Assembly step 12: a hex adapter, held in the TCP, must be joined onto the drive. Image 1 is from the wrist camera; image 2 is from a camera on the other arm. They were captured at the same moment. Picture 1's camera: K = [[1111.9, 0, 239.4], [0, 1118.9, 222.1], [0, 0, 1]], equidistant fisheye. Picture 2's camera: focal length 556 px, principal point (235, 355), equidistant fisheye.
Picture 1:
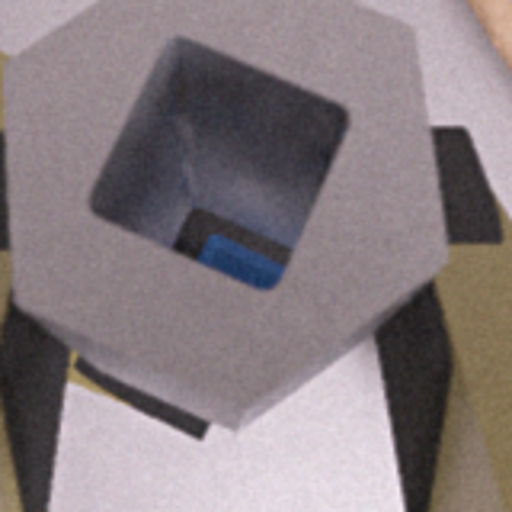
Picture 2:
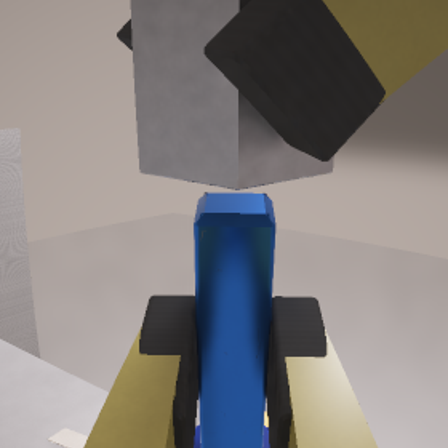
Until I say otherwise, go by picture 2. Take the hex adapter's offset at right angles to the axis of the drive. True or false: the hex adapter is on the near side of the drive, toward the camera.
True

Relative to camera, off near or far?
Near

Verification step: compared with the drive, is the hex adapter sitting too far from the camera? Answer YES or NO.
NO
